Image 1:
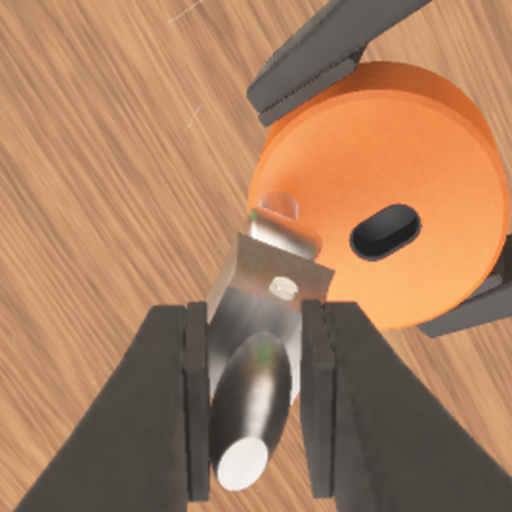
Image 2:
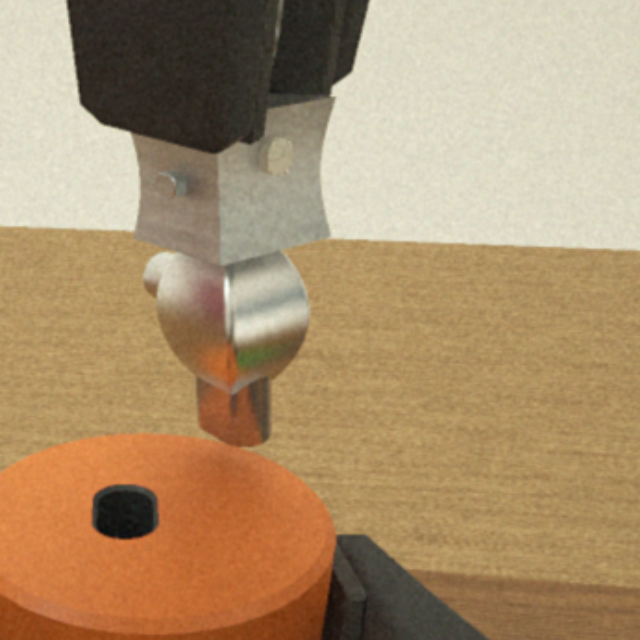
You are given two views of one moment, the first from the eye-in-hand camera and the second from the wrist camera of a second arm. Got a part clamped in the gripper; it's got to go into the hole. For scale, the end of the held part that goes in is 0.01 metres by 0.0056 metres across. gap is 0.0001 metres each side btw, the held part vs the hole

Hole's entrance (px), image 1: (384, 233)
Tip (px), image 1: (272, 219)
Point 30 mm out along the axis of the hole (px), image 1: (383, 340)
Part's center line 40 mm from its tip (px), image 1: (250, 399)
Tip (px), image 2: (233, 430)
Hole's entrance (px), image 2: (125, 510)
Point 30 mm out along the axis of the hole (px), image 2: (125, 201)
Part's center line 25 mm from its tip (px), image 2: (227, 192)
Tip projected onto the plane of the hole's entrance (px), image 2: (231, 460)
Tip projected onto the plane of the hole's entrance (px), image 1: (275, 209)
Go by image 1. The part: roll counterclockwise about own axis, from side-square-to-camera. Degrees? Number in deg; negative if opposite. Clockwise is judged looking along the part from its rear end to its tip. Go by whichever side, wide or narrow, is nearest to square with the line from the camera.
-17
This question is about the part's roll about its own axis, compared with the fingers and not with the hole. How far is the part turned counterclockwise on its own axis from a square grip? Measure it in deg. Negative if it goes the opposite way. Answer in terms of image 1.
-23
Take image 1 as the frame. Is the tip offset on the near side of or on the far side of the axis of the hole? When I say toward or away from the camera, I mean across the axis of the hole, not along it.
Near side
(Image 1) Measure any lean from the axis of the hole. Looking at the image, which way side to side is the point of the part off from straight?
Left
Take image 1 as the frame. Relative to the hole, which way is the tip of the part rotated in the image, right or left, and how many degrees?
Left, 3 degrees
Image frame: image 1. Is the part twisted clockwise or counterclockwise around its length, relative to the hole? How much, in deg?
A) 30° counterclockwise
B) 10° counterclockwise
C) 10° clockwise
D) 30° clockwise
A
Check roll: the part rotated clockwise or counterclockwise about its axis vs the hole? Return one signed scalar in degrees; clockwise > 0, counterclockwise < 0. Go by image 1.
-30
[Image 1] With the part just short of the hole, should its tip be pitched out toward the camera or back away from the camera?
Back away from the camera
